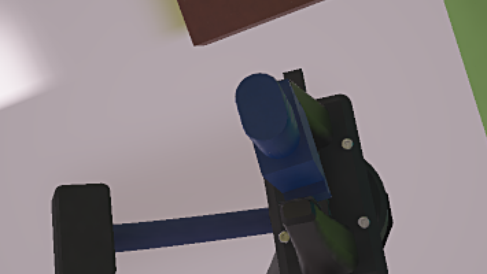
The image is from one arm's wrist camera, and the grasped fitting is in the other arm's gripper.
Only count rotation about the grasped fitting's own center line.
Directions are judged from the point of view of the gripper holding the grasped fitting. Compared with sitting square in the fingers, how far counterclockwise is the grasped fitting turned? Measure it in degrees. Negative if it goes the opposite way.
-6.1
